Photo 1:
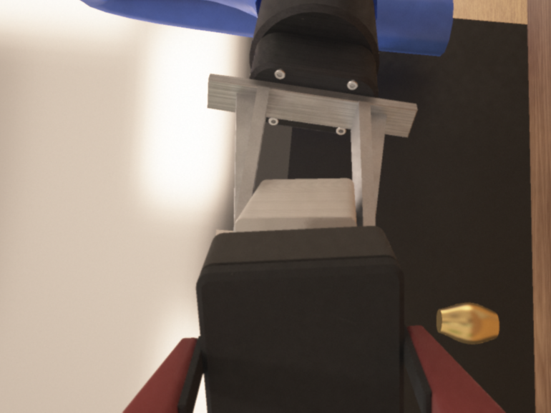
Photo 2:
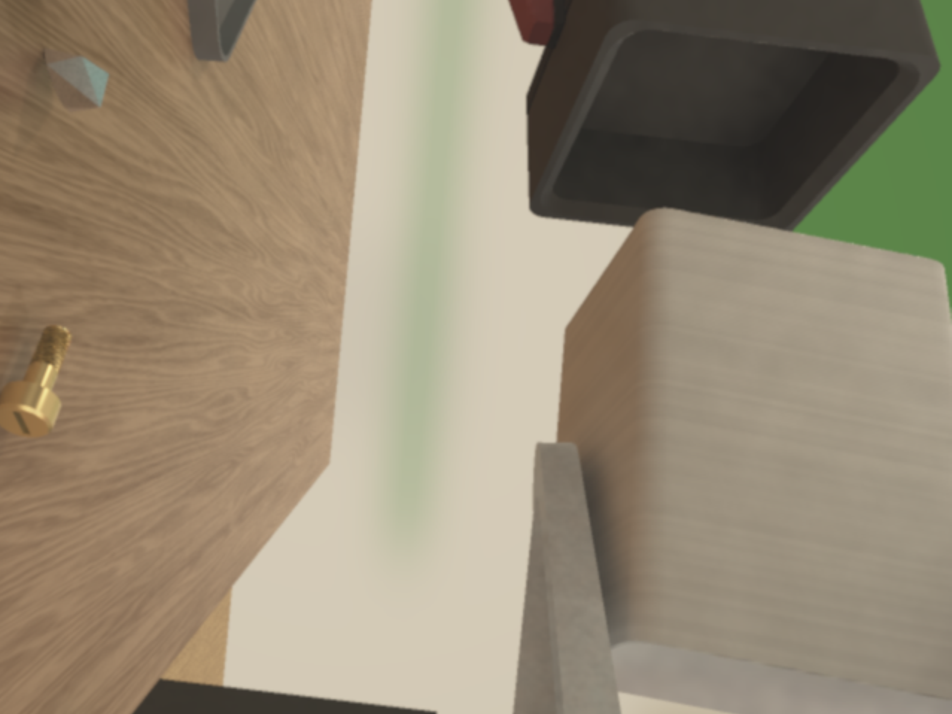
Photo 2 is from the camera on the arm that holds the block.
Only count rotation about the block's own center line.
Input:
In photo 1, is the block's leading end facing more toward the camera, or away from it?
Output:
Toward
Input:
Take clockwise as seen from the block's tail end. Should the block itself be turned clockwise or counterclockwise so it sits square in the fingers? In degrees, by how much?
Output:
Counterclockwise, 10 deg
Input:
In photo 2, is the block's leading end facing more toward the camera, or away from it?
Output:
Away
